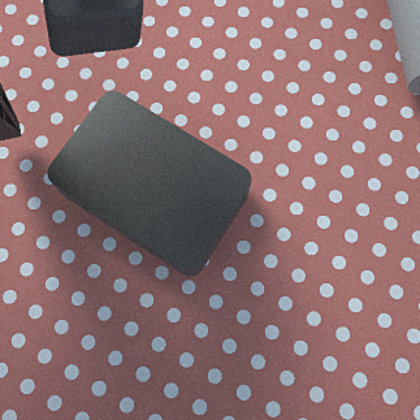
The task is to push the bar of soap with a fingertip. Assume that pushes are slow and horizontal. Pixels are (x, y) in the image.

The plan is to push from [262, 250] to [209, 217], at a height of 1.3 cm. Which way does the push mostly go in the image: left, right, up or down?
left

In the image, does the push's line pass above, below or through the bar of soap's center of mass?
Through it

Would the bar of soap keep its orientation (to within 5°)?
Yes
